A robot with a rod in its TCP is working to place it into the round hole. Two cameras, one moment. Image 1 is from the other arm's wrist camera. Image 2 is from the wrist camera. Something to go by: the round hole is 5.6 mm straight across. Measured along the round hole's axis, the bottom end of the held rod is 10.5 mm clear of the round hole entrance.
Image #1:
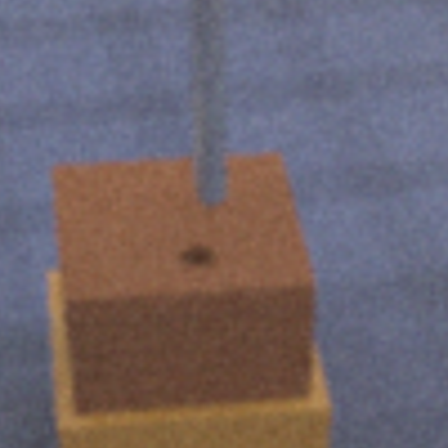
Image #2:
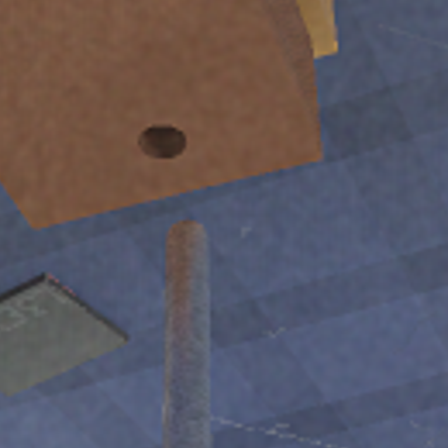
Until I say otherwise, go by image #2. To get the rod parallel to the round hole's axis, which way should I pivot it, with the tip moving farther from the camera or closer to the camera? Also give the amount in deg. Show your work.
If it were straight, the rod would be seen about 49° from end-on
It's seen about 49° from end-on
Its tail end leans 49 - 49 = 0°
Final answer: 0 degrees

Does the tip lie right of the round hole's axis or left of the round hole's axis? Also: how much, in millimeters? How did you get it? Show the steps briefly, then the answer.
Tip at (187, 225), round hole at (162, 142)
Gap along the axis ≈ 10.5 mm
Pushed straight in, it lands at (187, 157)
Its miss has a component of 25.4 px right
Scale that way ≈ 8.6 px/mm
Offset = 25.4 / 8.6 = 3.0 mm
Final answer: right, 3.0 mm

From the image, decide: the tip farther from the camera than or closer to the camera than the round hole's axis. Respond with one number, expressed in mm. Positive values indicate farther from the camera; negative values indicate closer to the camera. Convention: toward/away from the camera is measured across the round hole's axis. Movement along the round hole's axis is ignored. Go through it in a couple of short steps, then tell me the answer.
Image #2: tip at (187, 225), round hole at (162, 142)
Image #1: tip at (211, 205), round hole at (197, 256)
Let g be the gap along the axis, d the offset away from image #2's camera, and s the offset to the right in image #2
s ≈ 2.9 mm
In image #2 it looks 9.1 mm out along the axis: 0.71 g + 0.7 d - 0.01 s = 9.1
In image #1 it looks 7.0 mm out along the axis: 0.84 g - 0.52 d - 0.15 s = 7.0
Solving: g = 10.4 mm, d = 2.5 mm
Final answer: 2.5
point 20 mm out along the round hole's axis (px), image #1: (193, 130)
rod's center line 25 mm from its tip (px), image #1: (207, 30)
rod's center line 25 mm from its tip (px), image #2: (186, 416)
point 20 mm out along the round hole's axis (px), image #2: (159, 278)
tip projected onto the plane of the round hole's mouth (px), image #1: (212, 268)
